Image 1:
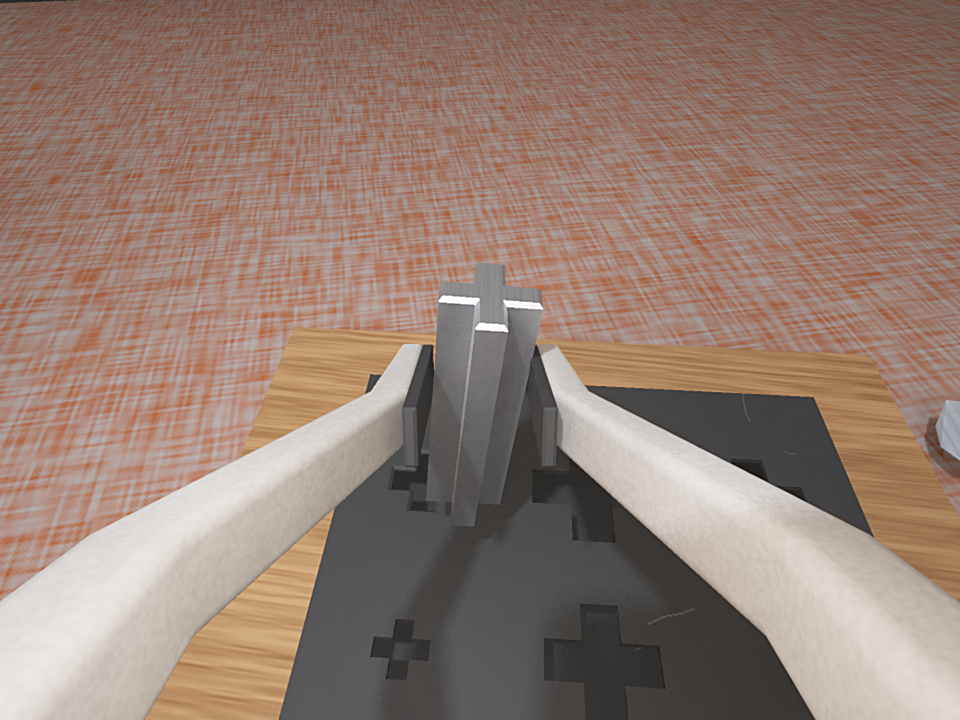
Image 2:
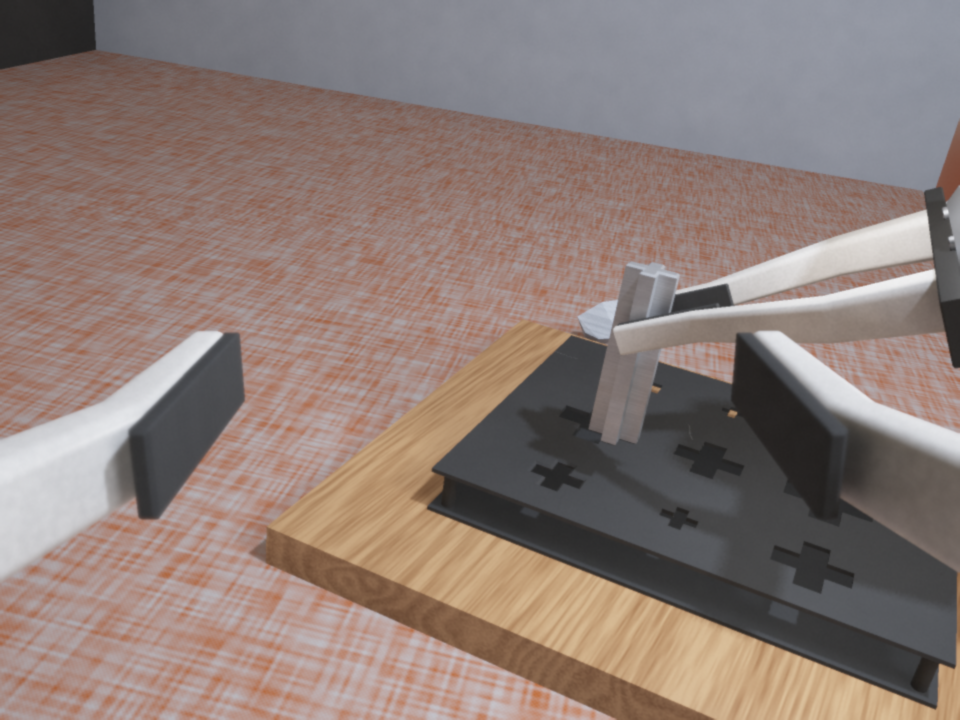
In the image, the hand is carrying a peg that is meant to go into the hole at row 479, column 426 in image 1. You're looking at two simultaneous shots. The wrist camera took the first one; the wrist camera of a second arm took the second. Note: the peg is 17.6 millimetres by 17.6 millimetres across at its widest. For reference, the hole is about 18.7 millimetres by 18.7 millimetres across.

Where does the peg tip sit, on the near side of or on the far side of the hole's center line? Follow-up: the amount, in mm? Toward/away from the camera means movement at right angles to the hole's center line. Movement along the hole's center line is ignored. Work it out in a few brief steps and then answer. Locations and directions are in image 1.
Image 1: tip at [463, 494], hole at [426, 479]
Image 2: tip at [613, 435], hole at [557, 474]
Let g be the gap along the axis, d the offset away from image 1's camera, and s the offset to the right in image 1
s ≈ 9.2 mm
In image 1 it looks -4.6 mm out along the axis: 0.56 g + 0.82 d - 0.04 s = -4.6
In image 2 it looks 17.5 mm out along the axis: 0.84 g + 0.06 d + 0.53 s = 17.5
Solving: g = 16.2 mm, d = -16.2 mm
=> 16.2 mm to the near side
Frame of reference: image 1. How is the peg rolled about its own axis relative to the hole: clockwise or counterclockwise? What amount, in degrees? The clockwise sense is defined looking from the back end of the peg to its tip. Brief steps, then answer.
Across its tip, its midline runs from [429, 492] to [496, 496]
Matched to the hole, that would run from [429, 490] to [496, 498]
So it's rolled about 4° counterclockwise
=> 4° counterclockwise
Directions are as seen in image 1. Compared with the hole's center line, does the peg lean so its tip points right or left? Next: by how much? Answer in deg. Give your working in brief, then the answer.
Tip at [463, 494]
50 mm back along its center line: [483, 346]
If it were straight, that would be at [459, 344]
The difference has a component of 24.0 px right
At about 5.42 px/mm, that's 24.0 / 5.42 = 4.4 mm
Its back end leans asin(4.4 / 50) = 5° that way, so its tip points left
=> 5° left
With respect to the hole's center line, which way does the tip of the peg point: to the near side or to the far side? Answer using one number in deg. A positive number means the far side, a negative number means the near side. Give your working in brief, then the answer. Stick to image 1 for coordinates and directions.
If it were straight, the peg would be seen about 33° from end-on
It's seen about 33° from end-on
Its back end leans 33 - 33 = 0°
=> 0
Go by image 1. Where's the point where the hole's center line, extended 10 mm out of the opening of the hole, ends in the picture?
[424, 457]
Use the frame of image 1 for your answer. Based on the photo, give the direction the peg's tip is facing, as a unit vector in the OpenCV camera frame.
[-0.10, 0.70, 0.71]
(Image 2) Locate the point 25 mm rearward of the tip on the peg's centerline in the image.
[628, 371]
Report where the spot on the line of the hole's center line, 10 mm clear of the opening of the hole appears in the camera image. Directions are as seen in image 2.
[561, 450]
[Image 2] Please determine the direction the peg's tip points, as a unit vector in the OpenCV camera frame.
[-0.16, 0.92, 0.36]
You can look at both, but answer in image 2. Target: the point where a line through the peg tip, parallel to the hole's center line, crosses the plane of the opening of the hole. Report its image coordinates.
[605, 473]
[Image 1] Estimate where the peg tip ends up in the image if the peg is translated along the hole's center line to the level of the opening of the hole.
[463, 528]
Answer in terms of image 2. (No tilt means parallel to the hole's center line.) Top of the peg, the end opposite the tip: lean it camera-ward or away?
Camera-ward
